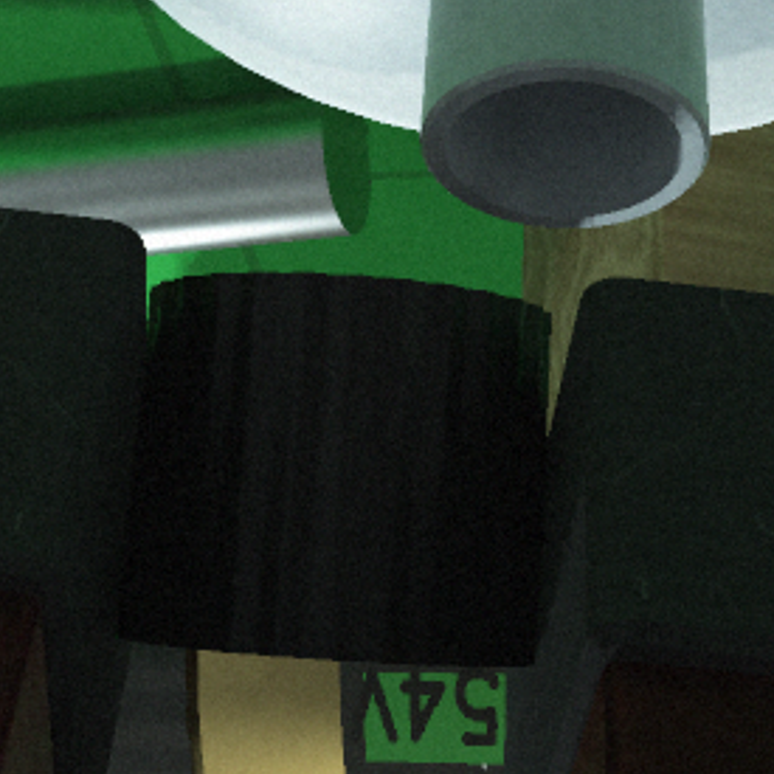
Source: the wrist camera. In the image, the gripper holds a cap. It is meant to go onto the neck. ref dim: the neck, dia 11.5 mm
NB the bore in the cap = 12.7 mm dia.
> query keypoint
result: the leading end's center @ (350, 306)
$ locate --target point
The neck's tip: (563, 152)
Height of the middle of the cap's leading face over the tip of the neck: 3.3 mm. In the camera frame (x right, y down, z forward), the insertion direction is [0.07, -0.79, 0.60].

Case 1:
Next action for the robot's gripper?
Swing the cap's tail end 22° nearer to the camera, pivoting on its leading end. Shift the cap 8.3 mm to the right and 7.4 mm nearer to the camera. Then push it straight on.
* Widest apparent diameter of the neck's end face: 290 px
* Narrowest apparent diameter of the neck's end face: 166 px
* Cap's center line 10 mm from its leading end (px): (334, 552)
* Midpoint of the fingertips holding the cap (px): (344, 439)
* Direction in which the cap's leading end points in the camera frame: [0.06, -0.96, 0.27]
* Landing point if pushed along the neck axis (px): (357, 240)
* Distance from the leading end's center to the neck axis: 11.1 mm
